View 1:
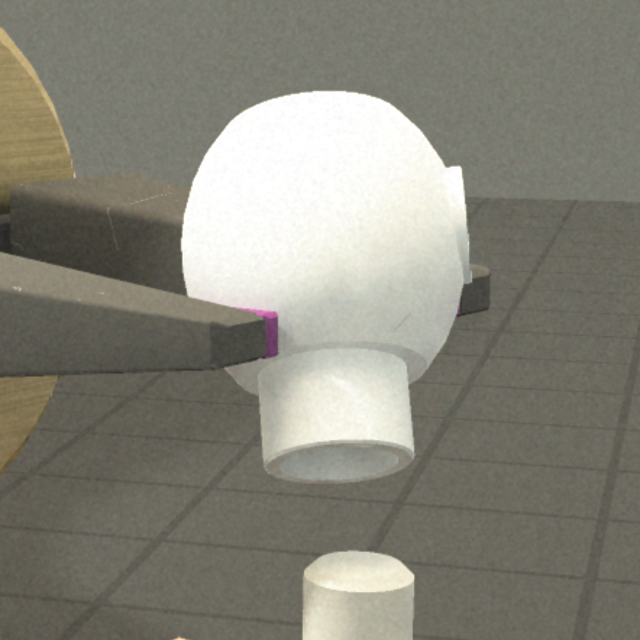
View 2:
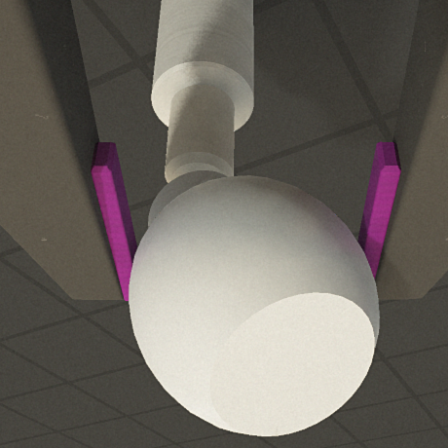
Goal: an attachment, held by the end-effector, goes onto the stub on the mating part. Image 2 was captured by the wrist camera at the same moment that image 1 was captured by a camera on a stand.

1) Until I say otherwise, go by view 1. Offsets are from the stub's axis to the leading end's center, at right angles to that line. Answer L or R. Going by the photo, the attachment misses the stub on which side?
L
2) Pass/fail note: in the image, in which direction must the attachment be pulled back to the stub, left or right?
Right
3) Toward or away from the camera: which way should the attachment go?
Toward the camera
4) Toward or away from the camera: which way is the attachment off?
Away from the camera
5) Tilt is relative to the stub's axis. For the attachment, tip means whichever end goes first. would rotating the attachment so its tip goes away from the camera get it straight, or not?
yes
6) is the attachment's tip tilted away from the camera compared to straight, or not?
no
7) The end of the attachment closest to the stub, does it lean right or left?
It leans right.
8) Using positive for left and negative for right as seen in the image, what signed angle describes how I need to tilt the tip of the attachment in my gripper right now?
5.8°
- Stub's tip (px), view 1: (359, 563)
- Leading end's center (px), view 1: (338, 464)
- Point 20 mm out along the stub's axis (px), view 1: (364, 373)
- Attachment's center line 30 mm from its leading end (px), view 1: (318, 198)
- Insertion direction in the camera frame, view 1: [0.01, 0.98, 0.20]
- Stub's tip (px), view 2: (198, 181)
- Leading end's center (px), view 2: (197, 217)
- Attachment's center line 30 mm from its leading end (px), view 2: (269, 328)
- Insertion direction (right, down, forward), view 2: [0.00, -0.84, 0.54]
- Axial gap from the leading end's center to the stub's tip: 10 mm
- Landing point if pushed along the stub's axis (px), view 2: (200, 167)
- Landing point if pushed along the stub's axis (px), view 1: (336, 556)
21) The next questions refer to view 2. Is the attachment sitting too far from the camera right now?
No
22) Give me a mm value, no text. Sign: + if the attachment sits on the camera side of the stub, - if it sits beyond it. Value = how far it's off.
3
